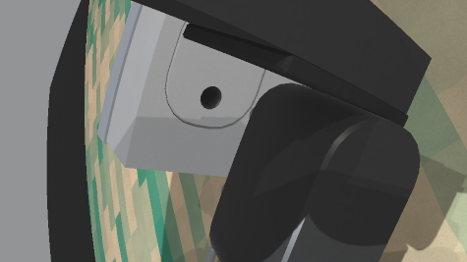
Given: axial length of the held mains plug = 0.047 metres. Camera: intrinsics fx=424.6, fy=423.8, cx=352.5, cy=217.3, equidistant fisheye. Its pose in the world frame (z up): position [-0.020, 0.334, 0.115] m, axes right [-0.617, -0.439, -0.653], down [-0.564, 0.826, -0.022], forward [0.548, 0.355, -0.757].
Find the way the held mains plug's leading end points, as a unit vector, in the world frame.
[0.96, 0.14, -0.22]
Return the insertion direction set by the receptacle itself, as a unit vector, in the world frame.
[0.99, 0.14, 0.00]
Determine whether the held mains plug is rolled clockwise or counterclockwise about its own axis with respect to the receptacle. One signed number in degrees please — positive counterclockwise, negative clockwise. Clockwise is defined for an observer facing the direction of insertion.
-4
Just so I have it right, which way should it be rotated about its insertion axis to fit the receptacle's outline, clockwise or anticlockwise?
Anticlockwise
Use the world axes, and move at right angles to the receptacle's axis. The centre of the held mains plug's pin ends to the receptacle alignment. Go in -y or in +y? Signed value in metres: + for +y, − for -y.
-0.0173
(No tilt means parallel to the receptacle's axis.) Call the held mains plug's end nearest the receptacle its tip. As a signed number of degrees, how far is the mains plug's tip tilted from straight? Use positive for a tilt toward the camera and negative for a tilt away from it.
-13°
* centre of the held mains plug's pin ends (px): [242, 152]
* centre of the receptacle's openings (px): [221, 64]
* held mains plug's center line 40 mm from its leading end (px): [319, 227]
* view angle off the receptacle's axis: 28°
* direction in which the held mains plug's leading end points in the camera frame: [-0.51, -0.42, 0.75]
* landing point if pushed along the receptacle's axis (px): [203, 125]
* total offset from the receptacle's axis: 0.0175 m
